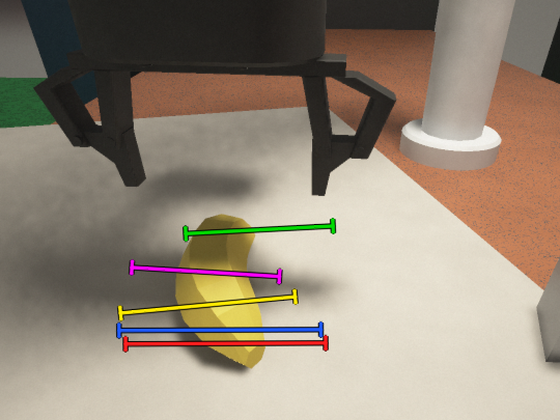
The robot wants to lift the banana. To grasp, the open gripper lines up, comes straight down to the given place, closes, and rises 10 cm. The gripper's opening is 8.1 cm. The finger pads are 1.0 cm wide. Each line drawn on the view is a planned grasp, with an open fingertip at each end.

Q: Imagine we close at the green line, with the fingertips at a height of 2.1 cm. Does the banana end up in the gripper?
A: No.
